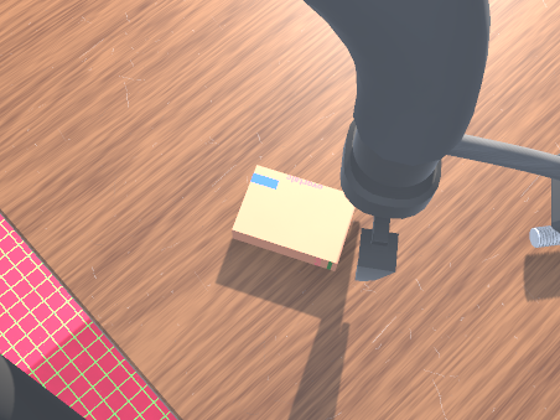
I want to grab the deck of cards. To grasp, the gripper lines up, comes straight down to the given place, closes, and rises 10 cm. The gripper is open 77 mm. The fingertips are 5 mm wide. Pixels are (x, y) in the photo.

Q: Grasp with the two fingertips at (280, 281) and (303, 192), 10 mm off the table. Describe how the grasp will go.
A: A finger hits the deck of cards on the way in.
